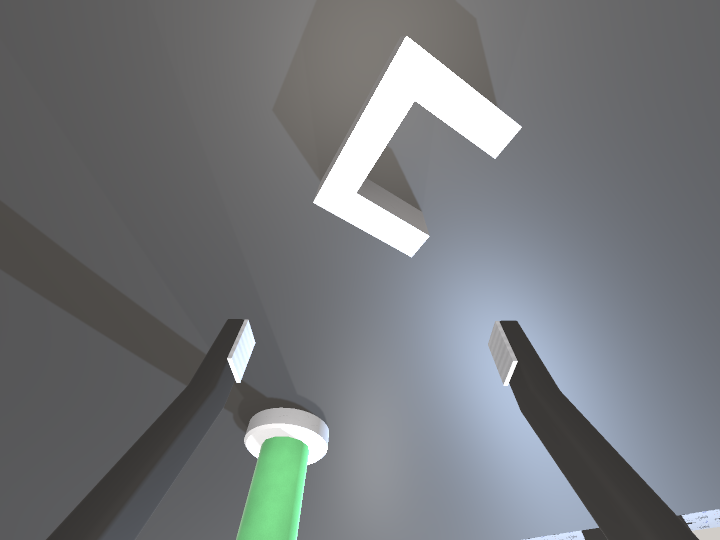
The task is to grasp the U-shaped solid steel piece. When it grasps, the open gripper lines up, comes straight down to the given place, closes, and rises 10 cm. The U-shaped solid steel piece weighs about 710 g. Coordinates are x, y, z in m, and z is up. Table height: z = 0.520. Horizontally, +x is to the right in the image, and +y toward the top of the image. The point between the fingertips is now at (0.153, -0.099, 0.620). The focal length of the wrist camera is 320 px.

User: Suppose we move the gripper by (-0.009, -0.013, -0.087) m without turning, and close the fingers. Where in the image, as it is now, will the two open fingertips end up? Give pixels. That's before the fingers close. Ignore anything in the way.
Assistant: (282, 244) and (428, 244)

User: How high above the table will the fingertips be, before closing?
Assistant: 0.014 m

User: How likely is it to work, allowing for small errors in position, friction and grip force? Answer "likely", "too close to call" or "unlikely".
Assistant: unlikely

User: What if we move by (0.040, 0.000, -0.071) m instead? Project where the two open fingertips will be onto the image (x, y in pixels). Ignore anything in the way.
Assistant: (359, 240) and (524, 240)

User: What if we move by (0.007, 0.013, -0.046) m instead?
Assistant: (289, 242) and (481, 241)
